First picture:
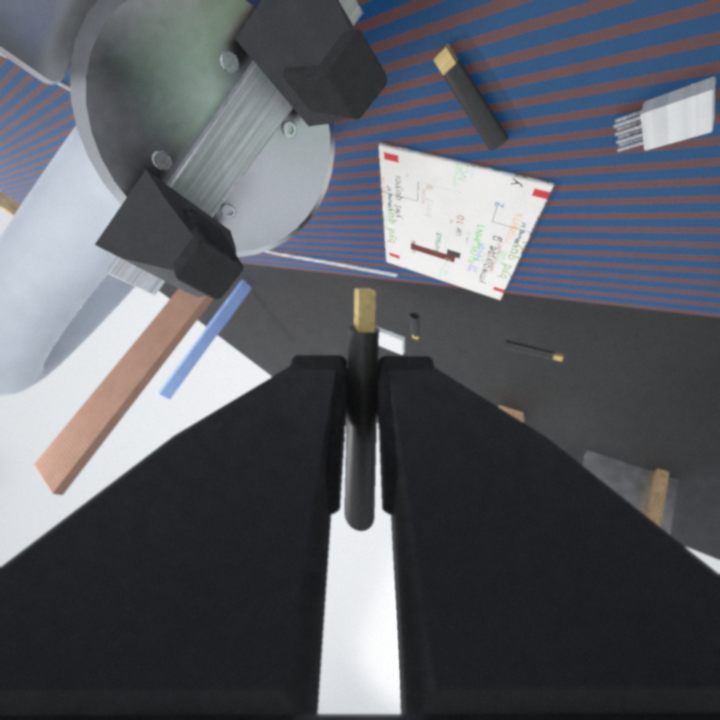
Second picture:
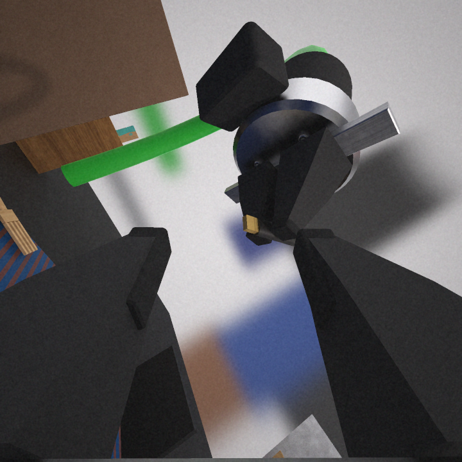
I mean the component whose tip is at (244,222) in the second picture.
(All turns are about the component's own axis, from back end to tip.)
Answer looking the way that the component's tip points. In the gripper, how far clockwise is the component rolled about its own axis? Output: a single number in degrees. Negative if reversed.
7
